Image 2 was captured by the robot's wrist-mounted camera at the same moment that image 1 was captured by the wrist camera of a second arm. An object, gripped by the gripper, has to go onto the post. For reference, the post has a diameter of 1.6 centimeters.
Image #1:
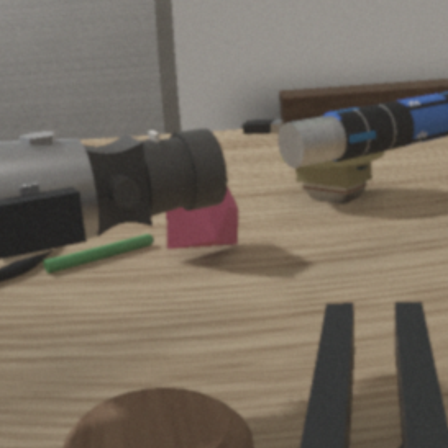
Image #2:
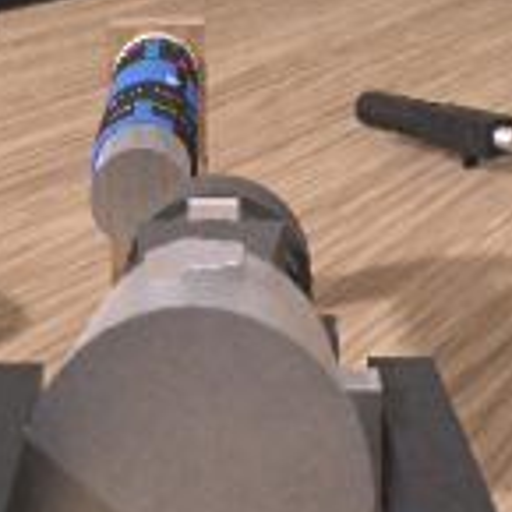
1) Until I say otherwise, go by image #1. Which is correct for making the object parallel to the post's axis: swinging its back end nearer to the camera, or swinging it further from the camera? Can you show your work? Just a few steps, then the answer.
If it were straight, the object would be seen about 64° from end-on
It's seen about 67° from end-on
Its back end leans 67 - 64 = 3° further from the camera, so its leading end points nearer to the camera
=> nearer

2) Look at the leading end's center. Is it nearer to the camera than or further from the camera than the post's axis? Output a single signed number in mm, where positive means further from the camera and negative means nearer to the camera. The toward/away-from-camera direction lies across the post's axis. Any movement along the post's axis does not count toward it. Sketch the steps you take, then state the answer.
Image #1: leading end at (210, 166), post at (290, 145)
Image #2: leading end at (219, 263), post at (140, 198)
Let g be the gap along the axis, d the offset away from image #1's camera, and s the offset downward in image #1
s ≈ 1.8 mm
In image #1 it looks 25.2 mm out along the axis: 0.84 g + 0.53 d = 25.2
In image #2 it looks 11.6 mm across the axis (right is positive): -0.93 d + 0.37 s = 11.6
Solving: g = 37.4 mm, d = -11.8 mm
=> -11.8
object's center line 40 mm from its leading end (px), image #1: (84, 188)
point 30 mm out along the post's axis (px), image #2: (132, 255)
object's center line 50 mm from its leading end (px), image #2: (203, 416)
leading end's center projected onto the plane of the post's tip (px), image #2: (216, 191)
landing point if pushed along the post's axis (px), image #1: (310, 147)
